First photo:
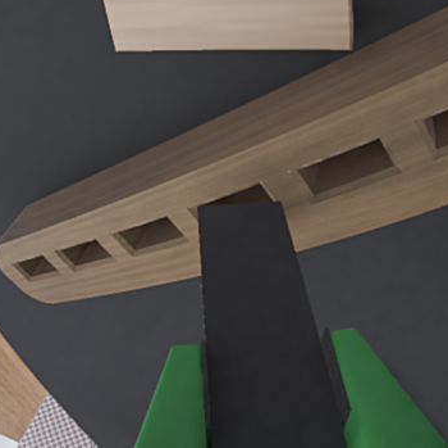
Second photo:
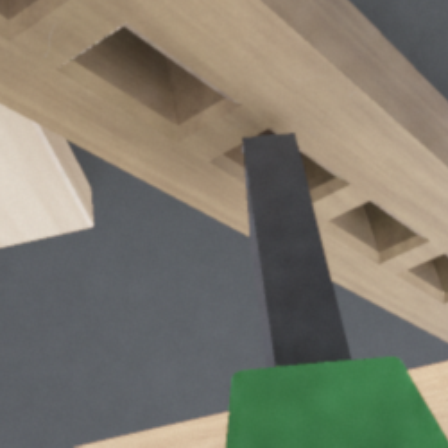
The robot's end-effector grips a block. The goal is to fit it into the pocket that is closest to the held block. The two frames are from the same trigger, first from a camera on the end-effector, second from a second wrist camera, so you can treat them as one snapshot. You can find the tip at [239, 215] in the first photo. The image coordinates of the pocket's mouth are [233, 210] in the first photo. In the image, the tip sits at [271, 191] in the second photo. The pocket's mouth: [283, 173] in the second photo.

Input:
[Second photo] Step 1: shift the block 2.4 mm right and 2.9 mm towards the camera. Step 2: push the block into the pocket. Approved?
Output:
Not yet. That move goes the wrong way. Swing the block's back end 2° right and 21° away from the camera, pivoting on its tip. Turn it 34° counterclockwise, as seen from its back end. Shift the block 2.4 mm right and 2.9 mm away from the camera. Then push it straight in.

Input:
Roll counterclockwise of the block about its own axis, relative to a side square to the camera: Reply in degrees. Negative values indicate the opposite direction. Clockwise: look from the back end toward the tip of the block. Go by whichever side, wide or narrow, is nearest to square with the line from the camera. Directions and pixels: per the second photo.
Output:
-6

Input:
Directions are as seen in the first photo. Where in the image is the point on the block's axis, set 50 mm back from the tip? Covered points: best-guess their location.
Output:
[268, 392]

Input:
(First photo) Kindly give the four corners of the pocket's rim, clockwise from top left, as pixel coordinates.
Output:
[193, 210], [259, 187], [277, 211], [211, 231]

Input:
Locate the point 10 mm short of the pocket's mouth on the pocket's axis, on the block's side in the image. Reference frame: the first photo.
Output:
[223, 238]

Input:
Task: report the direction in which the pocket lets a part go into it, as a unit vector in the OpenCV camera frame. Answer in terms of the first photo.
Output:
[0.31, -0.51, 0.80]

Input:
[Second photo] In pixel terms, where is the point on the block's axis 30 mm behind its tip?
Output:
[302, 358]

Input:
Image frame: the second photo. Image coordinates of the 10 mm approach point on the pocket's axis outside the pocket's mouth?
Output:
[298, 231]

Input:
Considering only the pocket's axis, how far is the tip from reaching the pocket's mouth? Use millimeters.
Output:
4.1 mm

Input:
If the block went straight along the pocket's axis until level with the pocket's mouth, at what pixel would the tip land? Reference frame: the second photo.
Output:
[265, 167]

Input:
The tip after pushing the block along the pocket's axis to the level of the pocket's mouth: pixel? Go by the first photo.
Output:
[243, 204]
